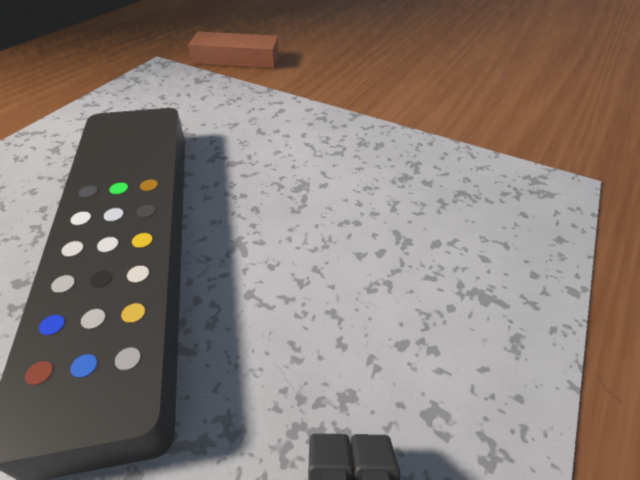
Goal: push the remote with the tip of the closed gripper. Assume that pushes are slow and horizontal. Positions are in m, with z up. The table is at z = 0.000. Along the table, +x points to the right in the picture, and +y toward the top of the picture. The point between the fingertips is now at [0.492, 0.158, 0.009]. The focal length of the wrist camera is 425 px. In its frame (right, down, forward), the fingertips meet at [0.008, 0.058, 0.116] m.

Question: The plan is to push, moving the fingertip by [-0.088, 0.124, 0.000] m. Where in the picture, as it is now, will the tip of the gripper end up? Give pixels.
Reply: [149, 168]

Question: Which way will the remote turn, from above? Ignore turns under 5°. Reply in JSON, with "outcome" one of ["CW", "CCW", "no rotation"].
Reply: {"outcome": "CCW"}
